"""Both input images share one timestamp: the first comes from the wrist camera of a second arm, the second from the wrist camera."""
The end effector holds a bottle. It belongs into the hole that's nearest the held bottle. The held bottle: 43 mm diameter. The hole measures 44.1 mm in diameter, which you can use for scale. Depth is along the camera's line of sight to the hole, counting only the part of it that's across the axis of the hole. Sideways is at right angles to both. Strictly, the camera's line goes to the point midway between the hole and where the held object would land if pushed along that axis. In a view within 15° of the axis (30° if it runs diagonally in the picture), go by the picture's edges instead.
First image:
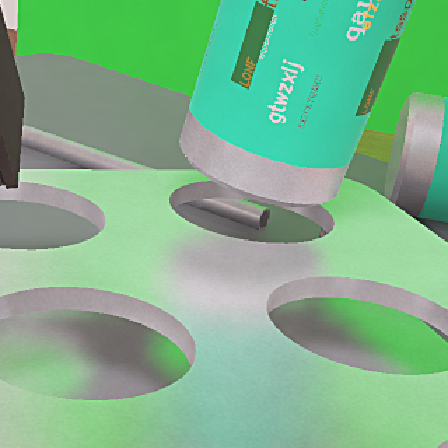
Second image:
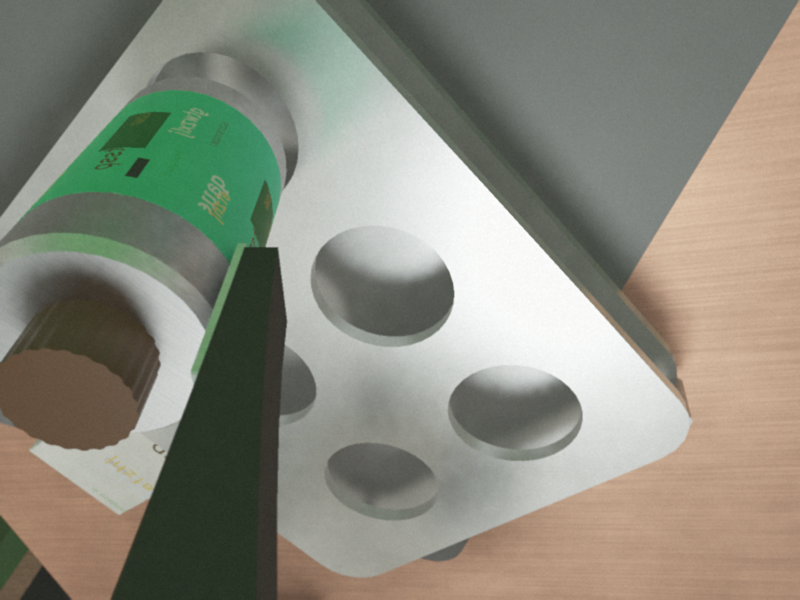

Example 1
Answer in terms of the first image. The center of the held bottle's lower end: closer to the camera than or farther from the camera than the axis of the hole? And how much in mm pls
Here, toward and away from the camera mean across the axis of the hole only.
Closer, 1.3 mm
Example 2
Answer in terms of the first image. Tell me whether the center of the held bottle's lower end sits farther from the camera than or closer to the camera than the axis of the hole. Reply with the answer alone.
Closer
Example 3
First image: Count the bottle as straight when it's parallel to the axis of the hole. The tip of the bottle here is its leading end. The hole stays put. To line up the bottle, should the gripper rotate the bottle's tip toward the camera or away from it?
Rotate the tip 3° toward the camera.
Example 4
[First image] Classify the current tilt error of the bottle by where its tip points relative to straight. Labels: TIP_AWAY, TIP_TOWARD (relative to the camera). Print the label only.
TIP_AWAY
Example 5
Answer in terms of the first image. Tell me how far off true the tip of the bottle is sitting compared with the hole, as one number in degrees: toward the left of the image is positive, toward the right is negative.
9°
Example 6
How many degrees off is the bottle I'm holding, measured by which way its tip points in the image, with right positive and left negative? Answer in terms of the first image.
-9°
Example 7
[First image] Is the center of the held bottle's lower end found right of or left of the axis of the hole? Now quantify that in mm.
Left, 0.4 mm
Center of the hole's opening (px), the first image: (251, 209)
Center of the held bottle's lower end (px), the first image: (257, 170)
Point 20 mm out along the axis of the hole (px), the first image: (264, 136)
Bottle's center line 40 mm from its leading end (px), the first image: (310, 18)
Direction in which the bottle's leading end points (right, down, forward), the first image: [-0.27, 0.81, 0.52]
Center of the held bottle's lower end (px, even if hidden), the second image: (203, 157)
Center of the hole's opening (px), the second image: (219, 136)
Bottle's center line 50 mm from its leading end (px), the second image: (144, 263)
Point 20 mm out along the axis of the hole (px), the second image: (188, 167)
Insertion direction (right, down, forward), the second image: [0.17, -0.58, 0.80]
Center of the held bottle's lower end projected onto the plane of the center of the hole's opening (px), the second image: (220, 140)
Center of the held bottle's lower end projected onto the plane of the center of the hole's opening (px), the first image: (250, 211)
